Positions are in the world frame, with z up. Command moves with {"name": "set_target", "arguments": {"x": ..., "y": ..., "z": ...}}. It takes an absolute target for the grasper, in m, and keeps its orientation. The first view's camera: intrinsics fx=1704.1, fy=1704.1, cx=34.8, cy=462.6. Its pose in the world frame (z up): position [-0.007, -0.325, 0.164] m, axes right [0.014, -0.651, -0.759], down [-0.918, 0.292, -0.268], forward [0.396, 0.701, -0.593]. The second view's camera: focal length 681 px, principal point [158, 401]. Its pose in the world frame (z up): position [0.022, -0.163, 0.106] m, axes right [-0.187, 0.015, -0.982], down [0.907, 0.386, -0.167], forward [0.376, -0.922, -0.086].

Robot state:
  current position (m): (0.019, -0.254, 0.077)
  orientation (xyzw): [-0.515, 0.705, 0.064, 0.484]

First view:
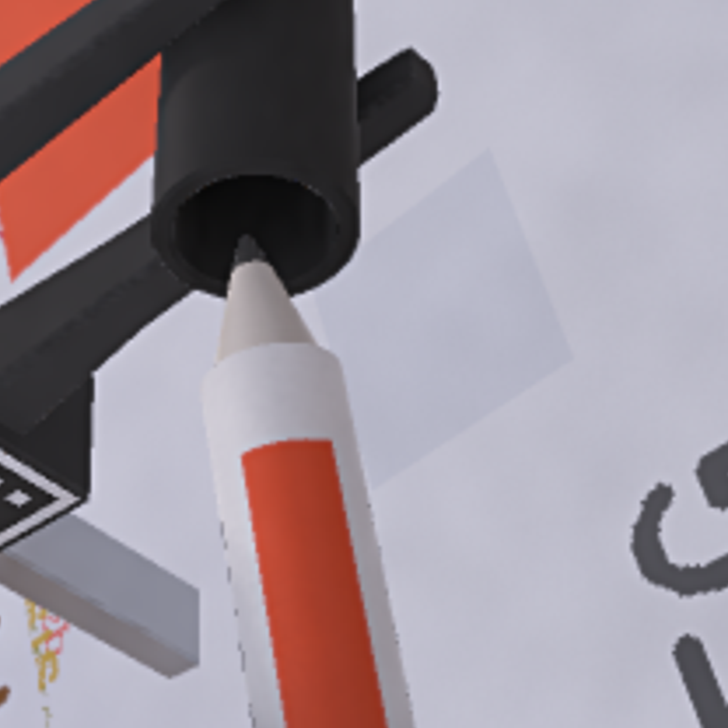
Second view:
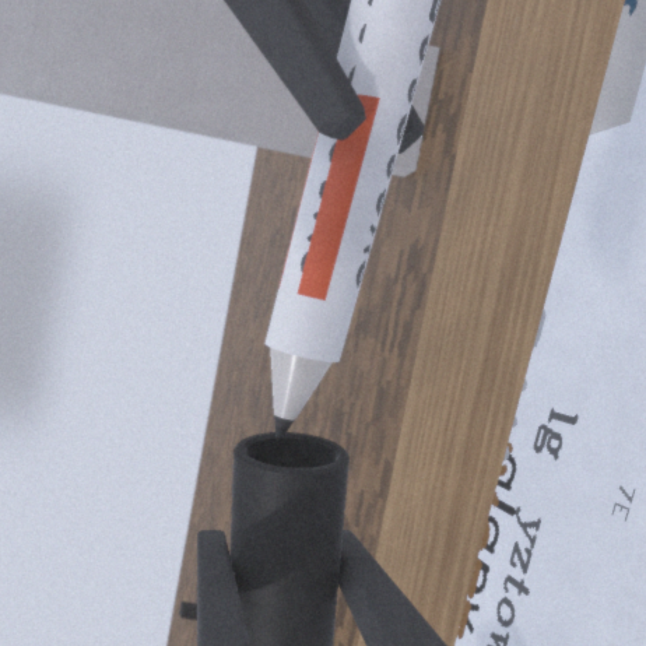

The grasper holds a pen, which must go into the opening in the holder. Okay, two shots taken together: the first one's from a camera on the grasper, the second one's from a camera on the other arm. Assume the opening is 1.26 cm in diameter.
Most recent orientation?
[-0.515, 0.705, 0.064, 0.484]

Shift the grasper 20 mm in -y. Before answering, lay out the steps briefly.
Now at (0.019, -0.254, 0.077)
Move by (0.000, -0.020, 0.000)
x: 0.019 + 0.000 = 0.019
y: -0.254 - 0.020 = -0.274
z: 0.077 + 0.000 = 0.077
Answer: {"name": "set_target", "arguments": {"x": 0.019, "y": -0.274, "z": 0.077}}

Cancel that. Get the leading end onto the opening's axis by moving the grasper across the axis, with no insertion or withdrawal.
{"name": "set_target", "arguments": {"x": 0.019, "y": -0.253, "z": 0.075}}
